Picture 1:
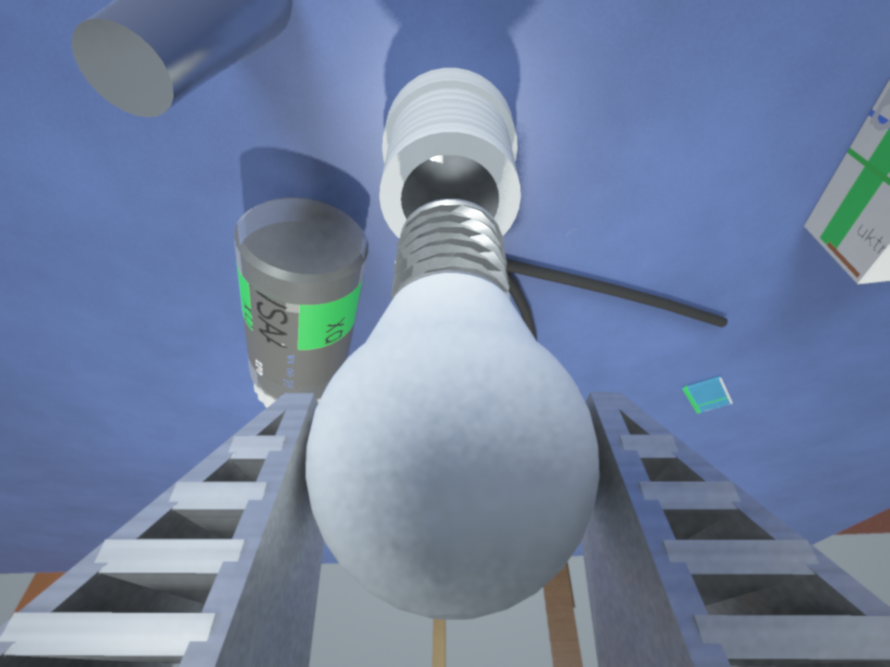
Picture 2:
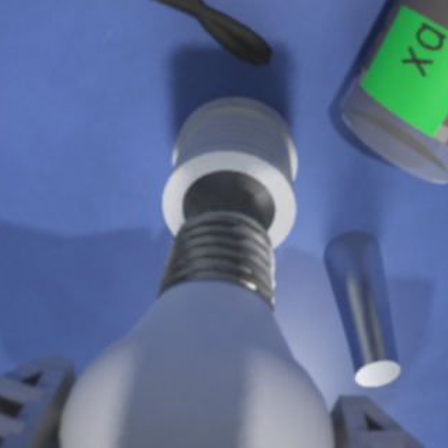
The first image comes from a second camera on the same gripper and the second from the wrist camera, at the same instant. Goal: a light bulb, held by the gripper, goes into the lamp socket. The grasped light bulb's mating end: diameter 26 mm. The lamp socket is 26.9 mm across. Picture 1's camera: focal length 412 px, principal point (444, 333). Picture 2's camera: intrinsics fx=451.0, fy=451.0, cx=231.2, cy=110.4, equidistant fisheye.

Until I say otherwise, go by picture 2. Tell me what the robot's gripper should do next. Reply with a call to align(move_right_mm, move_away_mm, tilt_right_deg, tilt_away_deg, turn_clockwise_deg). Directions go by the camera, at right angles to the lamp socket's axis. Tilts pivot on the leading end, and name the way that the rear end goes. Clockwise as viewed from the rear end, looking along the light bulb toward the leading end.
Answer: align(0.1, 0.1, 0, 0, 0)

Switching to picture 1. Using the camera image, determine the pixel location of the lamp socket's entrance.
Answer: (449, 202)

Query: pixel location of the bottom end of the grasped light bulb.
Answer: (450, 242)

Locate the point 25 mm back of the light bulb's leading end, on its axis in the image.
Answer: (450, 317)

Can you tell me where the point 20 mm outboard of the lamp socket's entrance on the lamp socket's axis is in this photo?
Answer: (450, 249)

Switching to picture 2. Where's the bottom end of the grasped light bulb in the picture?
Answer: (223, 248)

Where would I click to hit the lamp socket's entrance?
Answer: (228, 210)

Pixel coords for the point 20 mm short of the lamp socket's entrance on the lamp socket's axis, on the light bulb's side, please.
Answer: (222, 255)

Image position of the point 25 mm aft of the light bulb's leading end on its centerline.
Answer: (213, 321)

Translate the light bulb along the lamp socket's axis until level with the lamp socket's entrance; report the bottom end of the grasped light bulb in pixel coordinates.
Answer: (228, 210)

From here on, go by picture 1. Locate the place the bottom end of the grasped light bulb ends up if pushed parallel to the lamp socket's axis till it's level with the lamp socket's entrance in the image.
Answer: (450, 203)

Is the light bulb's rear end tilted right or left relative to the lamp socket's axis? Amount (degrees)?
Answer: 0°
